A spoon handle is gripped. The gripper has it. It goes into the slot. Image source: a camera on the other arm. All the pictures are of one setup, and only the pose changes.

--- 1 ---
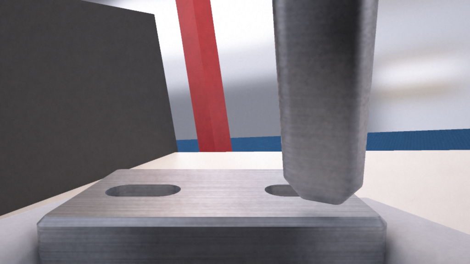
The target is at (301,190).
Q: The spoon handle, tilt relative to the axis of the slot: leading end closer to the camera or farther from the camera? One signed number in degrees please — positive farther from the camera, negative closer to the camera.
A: 21
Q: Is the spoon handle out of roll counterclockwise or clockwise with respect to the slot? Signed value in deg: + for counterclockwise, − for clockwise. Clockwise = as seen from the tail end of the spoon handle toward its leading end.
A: -25
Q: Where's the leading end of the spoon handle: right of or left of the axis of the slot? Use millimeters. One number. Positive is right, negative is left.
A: 4
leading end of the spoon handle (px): (321,196)
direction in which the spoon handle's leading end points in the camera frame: [0.13, 0.88, 0.45]

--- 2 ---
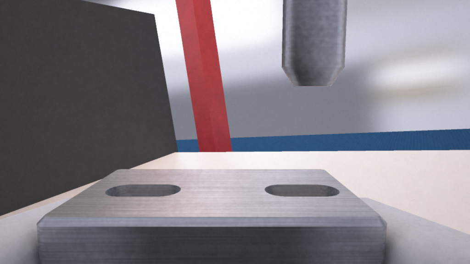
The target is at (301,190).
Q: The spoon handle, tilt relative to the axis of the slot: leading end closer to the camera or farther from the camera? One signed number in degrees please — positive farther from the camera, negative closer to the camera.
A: 0
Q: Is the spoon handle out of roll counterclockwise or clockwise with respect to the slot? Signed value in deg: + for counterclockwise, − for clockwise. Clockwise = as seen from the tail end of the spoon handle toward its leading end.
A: -2
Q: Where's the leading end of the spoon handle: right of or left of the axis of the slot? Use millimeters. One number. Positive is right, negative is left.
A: 2
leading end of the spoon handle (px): (312,86)
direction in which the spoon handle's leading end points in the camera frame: [0.00, 0.99, 0.12]

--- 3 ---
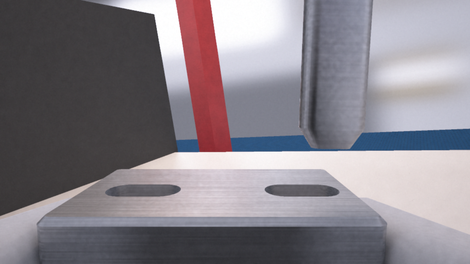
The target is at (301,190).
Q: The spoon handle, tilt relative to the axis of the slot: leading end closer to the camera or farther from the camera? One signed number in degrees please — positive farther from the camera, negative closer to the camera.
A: -1
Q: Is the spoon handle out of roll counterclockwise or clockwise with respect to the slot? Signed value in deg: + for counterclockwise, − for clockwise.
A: 3
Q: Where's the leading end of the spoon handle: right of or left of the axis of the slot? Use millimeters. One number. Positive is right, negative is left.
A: 6
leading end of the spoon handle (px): (330,147)
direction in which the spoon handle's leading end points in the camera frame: [-0.02, 0.99, 0.10]

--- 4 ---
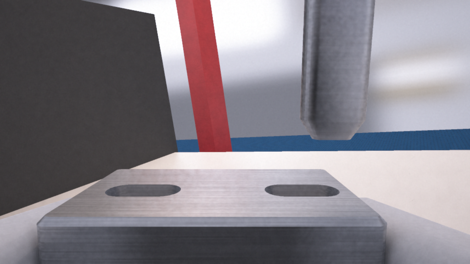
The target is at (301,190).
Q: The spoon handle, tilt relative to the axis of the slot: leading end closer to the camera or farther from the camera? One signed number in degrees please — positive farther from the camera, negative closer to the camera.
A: 3
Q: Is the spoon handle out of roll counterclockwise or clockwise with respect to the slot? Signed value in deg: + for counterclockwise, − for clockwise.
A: 0
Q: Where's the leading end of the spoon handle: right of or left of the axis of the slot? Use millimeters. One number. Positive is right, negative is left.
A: 6
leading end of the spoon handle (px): (331,138)
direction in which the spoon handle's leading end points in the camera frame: [0.00, 0.98, 0.18]

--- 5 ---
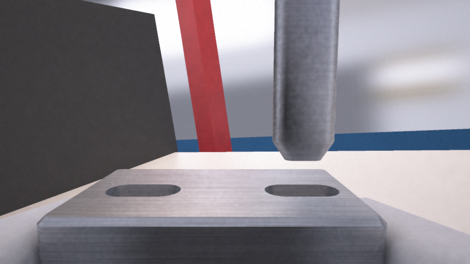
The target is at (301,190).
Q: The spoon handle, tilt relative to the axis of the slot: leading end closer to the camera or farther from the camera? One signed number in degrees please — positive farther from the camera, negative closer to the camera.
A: 0
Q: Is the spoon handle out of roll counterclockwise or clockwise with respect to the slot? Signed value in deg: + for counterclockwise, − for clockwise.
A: 0
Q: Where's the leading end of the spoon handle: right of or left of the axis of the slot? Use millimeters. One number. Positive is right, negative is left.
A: 0
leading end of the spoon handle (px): (302,159)
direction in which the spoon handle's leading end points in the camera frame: [0.00, 0.99, 0.12]

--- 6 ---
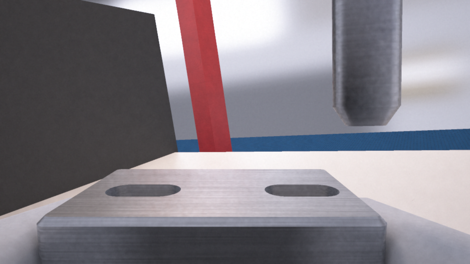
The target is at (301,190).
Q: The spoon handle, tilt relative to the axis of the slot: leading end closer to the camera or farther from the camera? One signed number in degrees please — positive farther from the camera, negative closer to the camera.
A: -1
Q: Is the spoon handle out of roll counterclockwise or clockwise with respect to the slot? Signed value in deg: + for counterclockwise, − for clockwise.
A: -11
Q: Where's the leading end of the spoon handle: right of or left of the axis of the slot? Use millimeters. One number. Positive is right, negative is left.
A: 12
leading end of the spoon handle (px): (365,125)
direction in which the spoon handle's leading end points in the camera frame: [0.04, 1.00, 0.09]

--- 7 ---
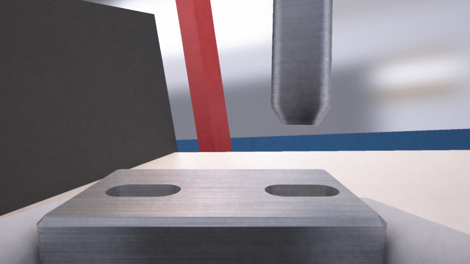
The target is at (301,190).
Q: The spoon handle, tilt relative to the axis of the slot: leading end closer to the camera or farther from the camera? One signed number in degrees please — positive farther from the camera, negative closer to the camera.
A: -9
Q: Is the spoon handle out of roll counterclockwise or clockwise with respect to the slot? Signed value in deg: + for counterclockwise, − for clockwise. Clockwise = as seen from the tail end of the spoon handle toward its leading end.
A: -14
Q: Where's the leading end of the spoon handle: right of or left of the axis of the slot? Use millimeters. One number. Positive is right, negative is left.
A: -1
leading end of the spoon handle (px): (299,125)
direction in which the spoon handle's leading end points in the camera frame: [-0.03, 1.00, -0.03]
